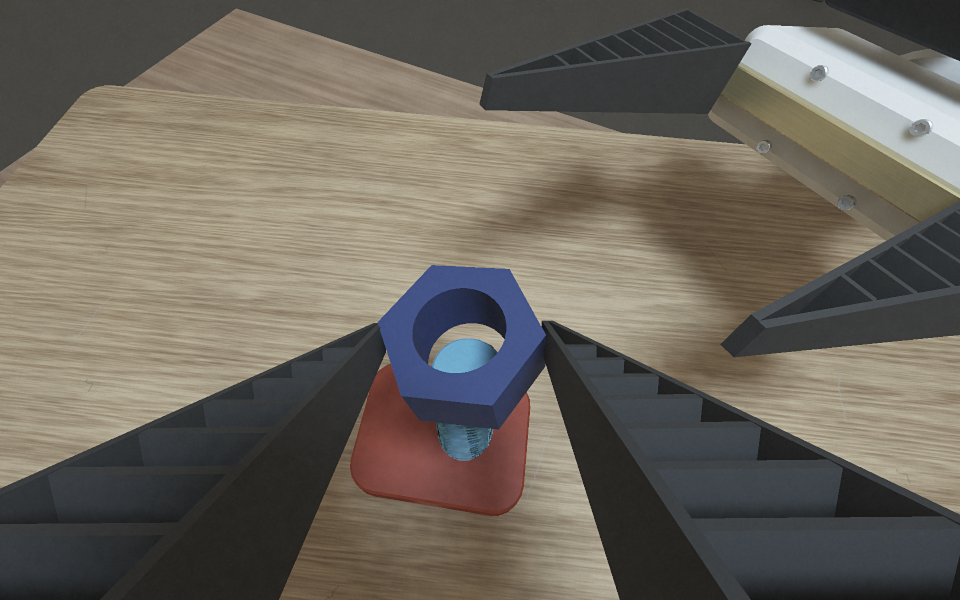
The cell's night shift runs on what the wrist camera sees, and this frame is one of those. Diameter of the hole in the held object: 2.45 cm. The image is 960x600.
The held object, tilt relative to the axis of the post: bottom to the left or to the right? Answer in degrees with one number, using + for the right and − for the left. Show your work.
Bottom at x=469, y=360
20 mm back along its center line: x=459, y=329
If it were straight, that would be at x=471, y=329
The difference has a component of 12.1 px to the left
At about 3.88 px/mm, that's 12.1 / 3.88 = 3.1 mm
Its rear end leans asin(3.1 / 20) = 9° that way, so its bottom points to the right
Final answer: 9
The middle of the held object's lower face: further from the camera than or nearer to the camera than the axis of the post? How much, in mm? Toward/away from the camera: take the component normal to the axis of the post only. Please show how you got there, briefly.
Bottom at x=469, y=360, post at x=468, y=371
Gap along the axis ≈ 8.6 mm
Pushed straight on, it lands at x=468, y=371
Its miss has a component of 0.1 px nearer to the camera
Scale that way ≈ 3.04 px/mm
Offset = 0.1 / 3.04 = 0.0 mm
Final answer: 0.0 mm
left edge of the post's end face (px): x=433, y=368
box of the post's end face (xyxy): [433, 339, 503, 405]
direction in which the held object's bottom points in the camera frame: [0.12, 0.53, 0.84]
